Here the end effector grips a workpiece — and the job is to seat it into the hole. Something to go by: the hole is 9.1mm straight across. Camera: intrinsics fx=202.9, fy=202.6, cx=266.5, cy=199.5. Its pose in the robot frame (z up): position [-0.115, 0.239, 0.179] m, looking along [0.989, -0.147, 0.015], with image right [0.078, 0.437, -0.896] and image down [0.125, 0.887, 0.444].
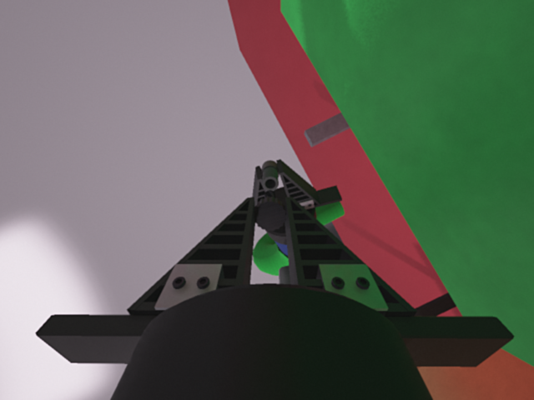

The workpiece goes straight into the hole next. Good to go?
No. Swing the workpiece's rear end 7.5° away from the viewer, pivoting on its tip. Then push it straight in.
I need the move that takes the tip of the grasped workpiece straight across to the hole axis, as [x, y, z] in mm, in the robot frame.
[0.1, 0.2, -0.3]
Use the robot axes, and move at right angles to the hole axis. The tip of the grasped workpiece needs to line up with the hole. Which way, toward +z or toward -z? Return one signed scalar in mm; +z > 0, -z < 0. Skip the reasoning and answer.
0
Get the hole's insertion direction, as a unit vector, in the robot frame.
[0.81, -0.55, -0.21]
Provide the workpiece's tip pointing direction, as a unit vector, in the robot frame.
[0.88, -0.45, -0.16]
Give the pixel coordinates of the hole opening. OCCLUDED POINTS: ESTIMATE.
(270,183)
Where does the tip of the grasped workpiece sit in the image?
(269,194)
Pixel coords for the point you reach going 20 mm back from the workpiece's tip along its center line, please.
(269,205)
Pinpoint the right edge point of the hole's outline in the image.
(275,183)
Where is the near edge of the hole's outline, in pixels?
(270,178)
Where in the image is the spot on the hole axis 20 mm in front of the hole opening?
(270,194)
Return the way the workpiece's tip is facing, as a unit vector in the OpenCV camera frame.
[0.01, -0.36, 0.93]
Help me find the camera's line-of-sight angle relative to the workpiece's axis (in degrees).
19.8
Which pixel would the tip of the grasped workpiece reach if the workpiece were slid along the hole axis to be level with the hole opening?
(269,183)
